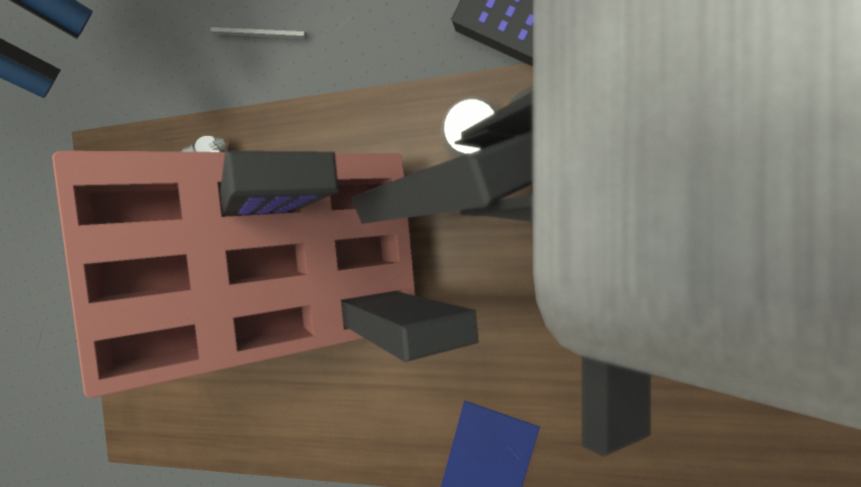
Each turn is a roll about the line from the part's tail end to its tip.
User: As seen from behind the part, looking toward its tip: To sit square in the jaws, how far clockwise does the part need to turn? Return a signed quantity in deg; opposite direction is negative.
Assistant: 24
